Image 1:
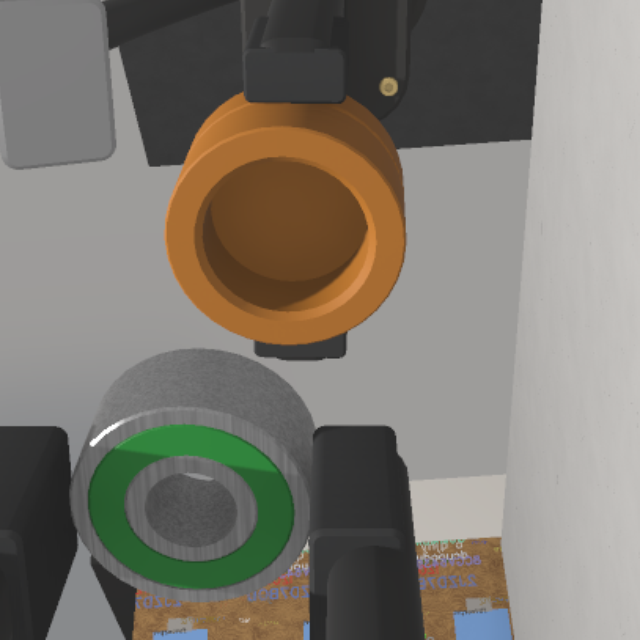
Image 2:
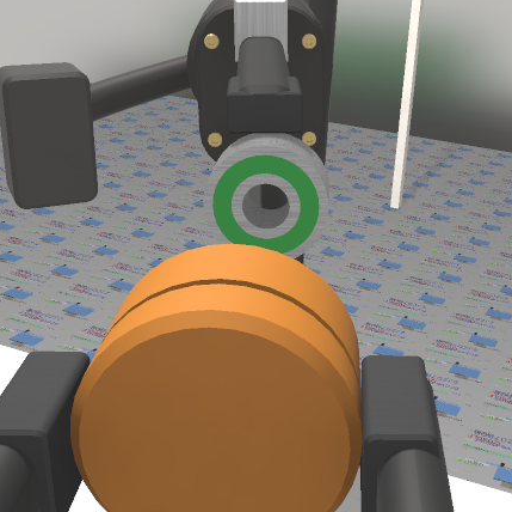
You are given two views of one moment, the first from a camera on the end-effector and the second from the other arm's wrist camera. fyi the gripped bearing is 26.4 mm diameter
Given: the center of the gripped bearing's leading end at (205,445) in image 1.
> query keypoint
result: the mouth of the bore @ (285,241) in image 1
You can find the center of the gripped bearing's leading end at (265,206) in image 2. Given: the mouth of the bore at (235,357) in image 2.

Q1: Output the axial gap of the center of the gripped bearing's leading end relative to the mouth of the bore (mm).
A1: 55 mm
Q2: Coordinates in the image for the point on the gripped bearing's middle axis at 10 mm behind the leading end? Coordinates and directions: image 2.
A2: (269,191)
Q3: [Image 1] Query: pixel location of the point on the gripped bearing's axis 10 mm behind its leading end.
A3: (193,498)
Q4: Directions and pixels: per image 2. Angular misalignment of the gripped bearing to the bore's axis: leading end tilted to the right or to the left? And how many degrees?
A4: 0 degrees
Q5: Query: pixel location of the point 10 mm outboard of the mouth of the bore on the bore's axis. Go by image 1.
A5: (280,270)
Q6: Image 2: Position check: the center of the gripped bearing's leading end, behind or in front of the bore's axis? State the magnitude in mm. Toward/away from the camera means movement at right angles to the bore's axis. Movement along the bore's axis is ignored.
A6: In front, 5 mm
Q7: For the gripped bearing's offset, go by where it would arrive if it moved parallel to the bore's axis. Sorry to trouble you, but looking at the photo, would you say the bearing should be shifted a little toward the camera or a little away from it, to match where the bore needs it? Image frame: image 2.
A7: away
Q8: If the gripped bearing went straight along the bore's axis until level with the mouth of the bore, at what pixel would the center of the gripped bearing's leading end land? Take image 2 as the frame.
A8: (236,326)
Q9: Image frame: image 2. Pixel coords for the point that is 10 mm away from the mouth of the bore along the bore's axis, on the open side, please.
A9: (242,328)
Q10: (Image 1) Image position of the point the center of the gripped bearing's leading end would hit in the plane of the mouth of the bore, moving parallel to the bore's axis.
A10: (250,242)
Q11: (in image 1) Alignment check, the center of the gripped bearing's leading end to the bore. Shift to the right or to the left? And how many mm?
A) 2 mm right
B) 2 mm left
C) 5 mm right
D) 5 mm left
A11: C
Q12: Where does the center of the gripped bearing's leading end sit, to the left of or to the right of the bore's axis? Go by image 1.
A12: Left
